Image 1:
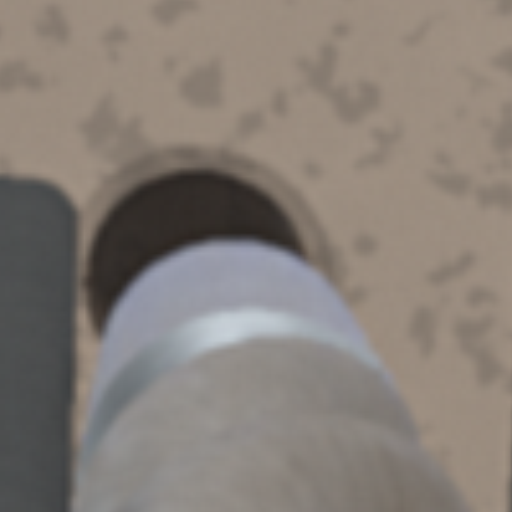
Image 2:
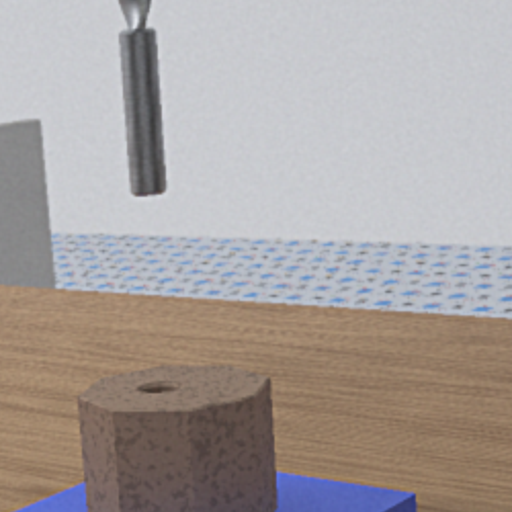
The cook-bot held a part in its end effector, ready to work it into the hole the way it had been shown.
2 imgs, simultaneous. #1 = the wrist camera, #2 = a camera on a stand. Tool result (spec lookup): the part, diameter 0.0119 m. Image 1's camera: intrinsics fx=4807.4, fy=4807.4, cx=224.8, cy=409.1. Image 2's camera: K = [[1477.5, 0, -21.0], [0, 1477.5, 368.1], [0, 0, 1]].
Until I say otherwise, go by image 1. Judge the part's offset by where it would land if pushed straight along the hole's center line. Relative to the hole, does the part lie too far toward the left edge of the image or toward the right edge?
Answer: It lies too far toward the right edge.
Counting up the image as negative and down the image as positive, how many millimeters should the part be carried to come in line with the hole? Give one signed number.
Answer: -0.7 mm
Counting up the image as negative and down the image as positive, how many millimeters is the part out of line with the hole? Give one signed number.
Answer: +0.7 mm
